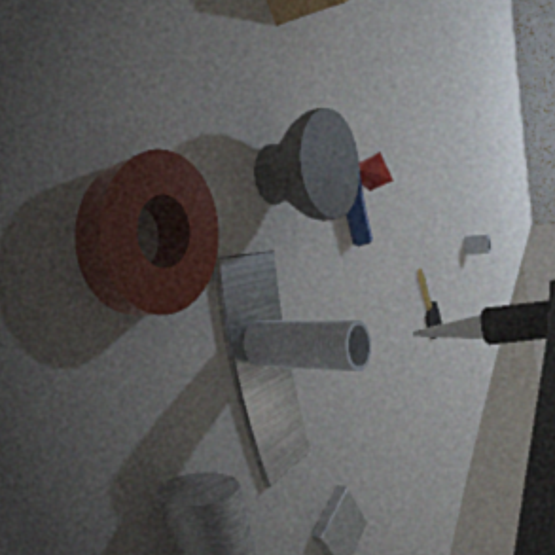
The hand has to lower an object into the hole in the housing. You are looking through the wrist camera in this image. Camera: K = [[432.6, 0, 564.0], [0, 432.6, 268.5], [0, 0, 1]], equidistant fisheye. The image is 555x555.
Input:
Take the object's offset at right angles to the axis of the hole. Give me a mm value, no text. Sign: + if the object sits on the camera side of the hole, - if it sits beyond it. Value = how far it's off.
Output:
-3.3
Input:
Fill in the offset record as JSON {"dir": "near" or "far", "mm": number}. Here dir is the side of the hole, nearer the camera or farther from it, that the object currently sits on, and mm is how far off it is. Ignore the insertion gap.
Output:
{"dir": "far", "mm": 3.3}
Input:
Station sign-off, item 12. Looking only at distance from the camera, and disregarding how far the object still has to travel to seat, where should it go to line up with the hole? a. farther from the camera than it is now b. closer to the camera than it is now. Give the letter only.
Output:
b
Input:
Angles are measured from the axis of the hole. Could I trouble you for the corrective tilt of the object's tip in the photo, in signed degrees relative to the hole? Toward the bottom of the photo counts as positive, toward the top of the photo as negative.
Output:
-4°
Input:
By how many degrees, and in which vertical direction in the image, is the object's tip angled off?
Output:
4° down
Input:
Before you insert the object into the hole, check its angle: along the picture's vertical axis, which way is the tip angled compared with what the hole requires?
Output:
Down
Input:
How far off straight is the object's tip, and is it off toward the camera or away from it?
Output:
5°, toward the camera
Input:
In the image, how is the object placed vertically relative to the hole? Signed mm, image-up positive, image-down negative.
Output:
+3.6 mm
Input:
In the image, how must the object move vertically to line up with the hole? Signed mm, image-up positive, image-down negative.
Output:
-3.6 mm
